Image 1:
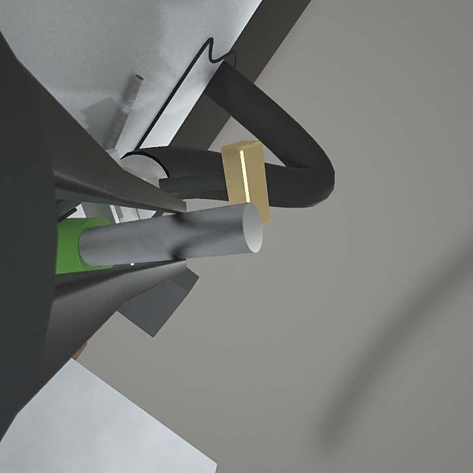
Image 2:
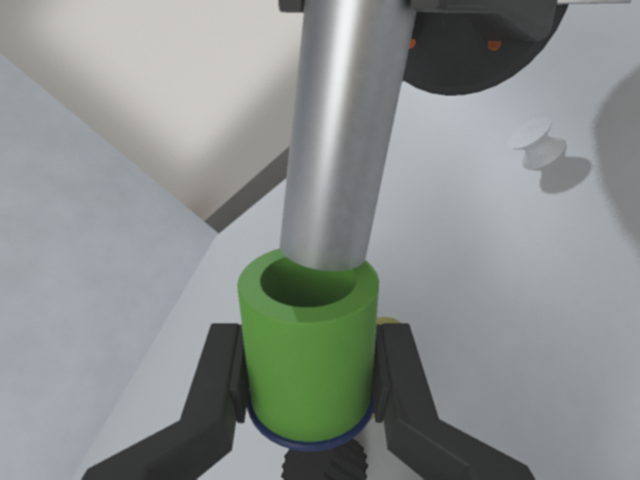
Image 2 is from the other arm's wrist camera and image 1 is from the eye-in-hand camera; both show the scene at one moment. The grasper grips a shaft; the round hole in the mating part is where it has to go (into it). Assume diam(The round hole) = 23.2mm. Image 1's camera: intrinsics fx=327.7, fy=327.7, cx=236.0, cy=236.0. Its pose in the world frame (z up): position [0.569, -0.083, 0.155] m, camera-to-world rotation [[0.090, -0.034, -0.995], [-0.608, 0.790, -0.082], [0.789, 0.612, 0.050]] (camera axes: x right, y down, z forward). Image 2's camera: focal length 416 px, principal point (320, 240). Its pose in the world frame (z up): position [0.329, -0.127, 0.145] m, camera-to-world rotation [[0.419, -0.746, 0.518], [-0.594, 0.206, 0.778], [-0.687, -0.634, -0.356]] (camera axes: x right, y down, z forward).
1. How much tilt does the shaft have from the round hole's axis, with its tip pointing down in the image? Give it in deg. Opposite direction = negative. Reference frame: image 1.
+6
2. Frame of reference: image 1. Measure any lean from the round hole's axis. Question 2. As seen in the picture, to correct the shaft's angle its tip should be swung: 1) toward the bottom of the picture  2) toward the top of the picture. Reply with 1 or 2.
2
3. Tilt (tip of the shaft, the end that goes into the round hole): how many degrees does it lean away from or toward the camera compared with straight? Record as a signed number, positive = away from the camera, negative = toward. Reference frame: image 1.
7°
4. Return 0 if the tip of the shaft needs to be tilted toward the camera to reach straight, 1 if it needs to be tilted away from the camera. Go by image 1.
0
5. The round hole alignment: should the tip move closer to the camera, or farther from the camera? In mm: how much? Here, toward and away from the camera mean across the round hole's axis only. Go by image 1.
Farther, 7.7 mm
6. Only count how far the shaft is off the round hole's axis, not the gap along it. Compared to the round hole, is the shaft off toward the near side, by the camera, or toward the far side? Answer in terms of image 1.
Toward the near side, 7.7 mm.
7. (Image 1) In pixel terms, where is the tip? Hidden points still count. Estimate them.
(95, 246)
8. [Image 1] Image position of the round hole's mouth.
(99, 246)
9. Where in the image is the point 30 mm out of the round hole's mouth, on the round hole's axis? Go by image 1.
(144, 247)
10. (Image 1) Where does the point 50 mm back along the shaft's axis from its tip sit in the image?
(169, 237)
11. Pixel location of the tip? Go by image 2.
(322, 249)
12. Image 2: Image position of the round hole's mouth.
(308, 277)
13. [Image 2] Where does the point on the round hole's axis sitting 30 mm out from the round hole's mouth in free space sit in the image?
(305, 155)
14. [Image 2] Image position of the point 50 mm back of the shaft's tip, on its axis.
(357, 26)
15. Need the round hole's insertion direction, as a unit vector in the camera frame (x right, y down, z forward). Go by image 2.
[0.01, 0.88, 0.48]
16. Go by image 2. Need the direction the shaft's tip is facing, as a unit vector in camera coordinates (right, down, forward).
[-0.13, 0.90, 0.42]
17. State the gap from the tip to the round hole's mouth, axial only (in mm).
4.0 mm
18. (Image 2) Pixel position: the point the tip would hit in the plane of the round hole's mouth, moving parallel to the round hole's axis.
(323, 262)
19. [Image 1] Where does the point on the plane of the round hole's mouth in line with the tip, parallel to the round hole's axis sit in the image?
(90, 246)
